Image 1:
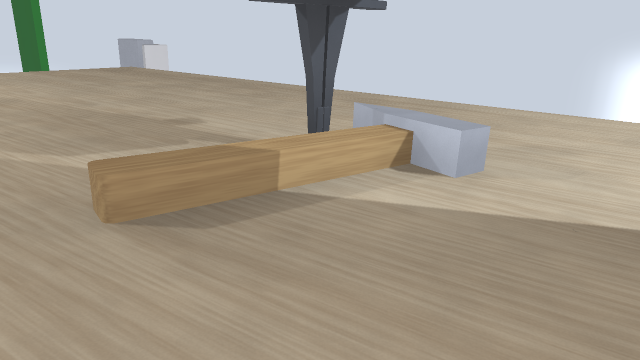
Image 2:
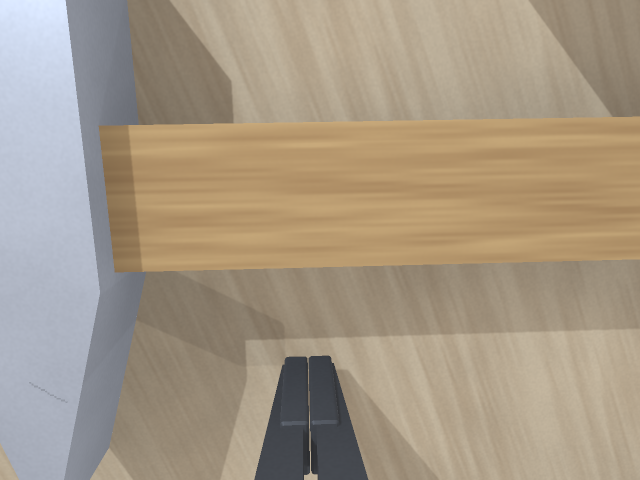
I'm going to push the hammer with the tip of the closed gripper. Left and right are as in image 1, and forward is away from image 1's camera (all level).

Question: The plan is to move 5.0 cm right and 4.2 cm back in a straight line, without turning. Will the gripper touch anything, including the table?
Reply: Yes
